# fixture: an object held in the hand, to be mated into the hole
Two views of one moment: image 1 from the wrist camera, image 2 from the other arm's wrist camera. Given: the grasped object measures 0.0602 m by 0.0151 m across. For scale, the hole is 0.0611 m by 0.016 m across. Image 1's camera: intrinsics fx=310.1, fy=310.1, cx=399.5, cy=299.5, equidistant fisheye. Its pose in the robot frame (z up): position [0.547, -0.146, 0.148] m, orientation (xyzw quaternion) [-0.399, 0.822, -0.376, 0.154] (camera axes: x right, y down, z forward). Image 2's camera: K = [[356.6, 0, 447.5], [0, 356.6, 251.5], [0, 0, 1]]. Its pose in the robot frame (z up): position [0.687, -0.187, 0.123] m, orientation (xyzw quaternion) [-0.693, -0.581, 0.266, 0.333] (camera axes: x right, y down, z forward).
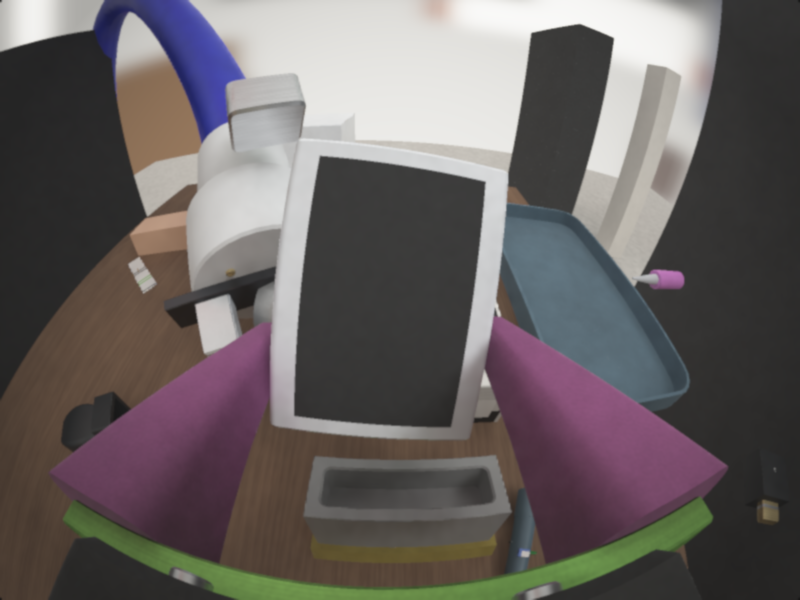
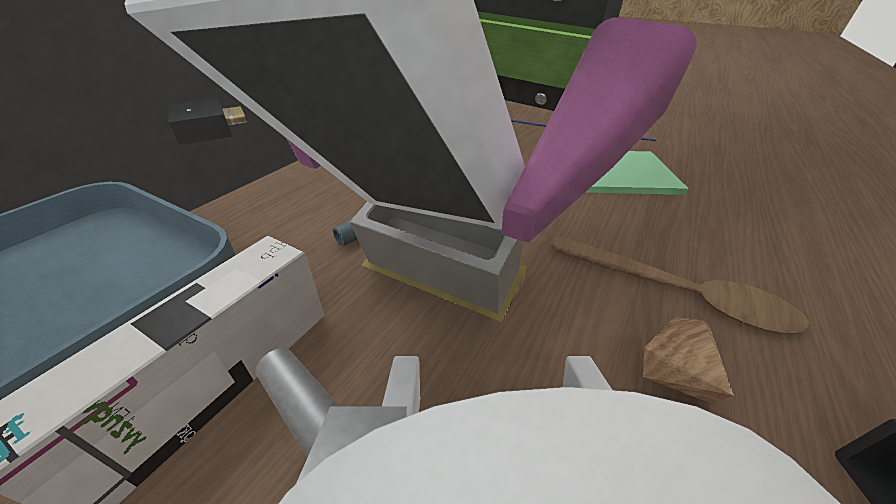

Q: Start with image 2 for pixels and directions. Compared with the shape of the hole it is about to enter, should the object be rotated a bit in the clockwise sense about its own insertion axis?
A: Yes
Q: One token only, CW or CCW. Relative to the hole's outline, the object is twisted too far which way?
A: CCW
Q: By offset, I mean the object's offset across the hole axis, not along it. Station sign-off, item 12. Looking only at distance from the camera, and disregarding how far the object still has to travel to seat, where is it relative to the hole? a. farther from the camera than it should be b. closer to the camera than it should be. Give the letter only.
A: b
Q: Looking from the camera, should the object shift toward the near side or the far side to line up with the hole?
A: Far side
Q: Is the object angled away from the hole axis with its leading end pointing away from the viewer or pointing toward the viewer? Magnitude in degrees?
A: away, 15°
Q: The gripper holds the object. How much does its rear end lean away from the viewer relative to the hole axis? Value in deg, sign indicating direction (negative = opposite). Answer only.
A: -15
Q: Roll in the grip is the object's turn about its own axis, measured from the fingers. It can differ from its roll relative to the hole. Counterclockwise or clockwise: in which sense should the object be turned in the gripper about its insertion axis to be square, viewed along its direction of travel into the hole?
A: Clockwise
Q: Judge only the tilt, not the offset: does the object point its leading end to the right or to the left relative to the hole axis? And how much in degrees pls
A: right, 17°
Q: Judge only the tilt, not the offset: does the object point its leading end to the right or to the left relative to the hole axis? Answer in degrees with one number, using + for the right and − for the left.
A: 17
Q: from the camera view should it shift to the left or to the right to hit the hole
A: to the left
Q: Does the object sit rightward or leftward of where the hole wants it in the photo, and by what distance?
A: Rightward, 5.8 mm
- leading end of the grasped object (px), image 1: (371, 426)
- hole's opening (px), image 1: (408, 488)
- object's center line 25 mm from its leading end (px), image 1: (379, 350)
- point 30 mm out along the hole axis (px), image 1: (414, 441)
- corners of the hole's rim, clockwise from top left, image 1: (325, 467), (486, 466), (495, 501), (319, 504)
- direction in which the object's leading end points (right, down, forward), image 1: [-0.12, 0.99, 0.08]
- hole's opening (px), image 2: (432, 223)
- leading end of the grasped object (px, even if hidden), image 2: (443, 197)
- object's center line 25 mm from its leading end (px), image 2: (411, 158)
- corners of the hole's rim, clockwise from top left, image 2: (384, 193), (506, 231), (491, 260), (365, 216)
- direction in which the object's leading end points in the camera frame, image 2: [0.35, 0.31, 0.88]
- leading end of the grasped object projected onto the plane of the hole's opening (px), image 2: (451, 245)
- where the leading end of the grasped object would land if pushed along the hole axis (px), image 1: (373, 471)
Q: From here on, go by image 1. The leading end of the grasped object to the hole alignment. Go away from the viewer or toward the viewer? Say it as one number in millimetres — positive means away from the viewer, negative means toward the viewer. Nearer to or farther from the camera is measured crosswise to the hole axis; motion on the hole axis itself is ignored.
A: -7.1
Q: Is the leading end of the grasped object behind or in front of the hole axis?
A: behind
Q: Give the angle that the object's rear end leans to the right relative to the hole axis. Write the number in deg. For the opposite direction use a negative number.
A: 5
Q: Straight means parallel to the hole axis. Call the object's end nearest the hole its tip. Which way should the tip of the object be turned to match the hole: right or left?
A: Right
